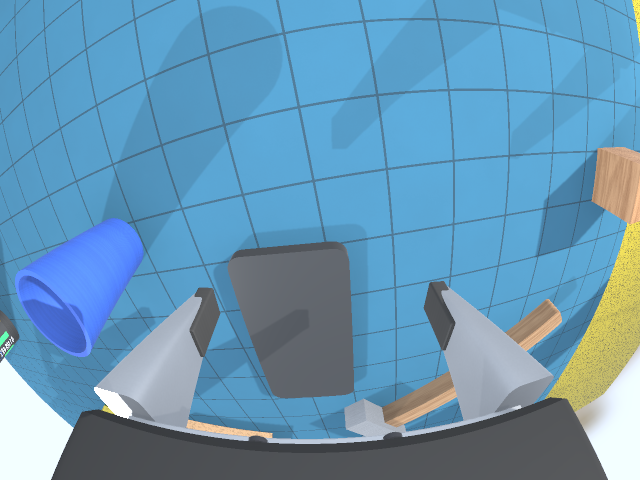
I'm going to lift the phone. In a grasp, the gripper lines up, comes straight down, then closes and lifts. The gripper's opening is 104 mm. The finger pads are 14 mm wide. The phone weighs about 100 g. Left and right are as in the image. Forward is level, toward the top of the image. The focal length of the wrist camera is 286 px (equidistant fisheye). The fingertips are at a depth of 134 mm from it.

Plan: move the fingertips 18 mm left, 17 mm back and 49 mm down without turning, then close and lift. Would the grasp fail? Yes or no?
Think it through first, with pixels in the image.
Open fingertips: [217, 273] and [371, 270]
Their height above the table: 7 mm
Way in: clear.
The fingers overlap it by 3 mm from their tips.
Width at the pads: 79 mm
Once gripped, the pads press on it head-on.
Weight: about 100 g
Center of mass: [302, 339], 65 mm horizontally from the middle of where it's gripped
The pads can hold that.
Answer: No

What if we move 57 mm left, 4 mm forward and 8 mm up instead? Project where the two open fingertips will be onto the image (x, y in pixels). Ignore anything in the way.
[118, 298] and [310, 303]

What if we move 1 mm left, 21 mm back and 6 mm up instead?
[221, 338] and [418, 333]
